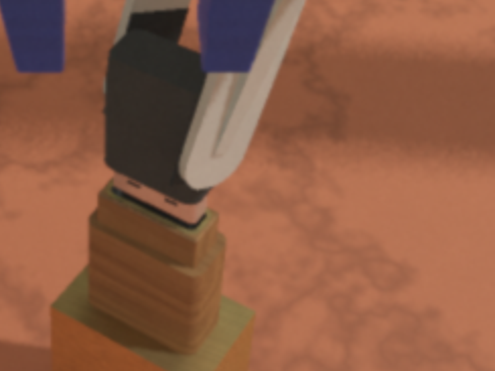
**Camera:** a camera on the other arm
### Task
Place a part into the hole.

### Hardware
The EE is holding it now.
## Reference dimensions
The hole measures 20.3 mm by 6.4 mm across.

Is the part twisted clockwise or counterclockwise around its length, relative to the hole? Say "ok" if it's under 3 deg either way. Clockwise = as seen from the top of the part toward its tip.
ok
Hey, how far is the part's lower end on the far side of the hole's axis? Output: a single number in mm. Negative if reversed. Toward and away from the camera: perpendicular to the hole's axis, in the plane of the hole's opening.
-0.2
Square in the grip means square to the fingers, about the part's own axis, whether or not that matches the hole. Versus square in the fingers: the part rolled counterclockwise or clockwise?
counterclockwise
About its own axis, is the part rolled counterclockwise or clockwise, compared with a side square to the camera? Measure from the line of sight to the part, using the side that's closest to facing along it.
clockwise
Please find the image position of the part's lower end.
(159, 196)
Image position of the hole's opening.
(158, 202)
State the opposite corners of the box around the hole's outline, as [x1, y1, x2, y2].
[107, 173, 209, 233]
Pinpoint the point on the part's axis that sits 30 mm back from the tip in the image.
(165, 82)
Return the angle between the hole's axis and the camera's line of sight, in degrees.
44 deg
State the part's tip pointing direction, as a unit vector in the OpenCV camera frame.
[-0.01, 0.81, 0.59]
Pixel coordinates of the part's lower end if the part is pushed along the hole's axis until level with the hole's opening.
(158, 203)
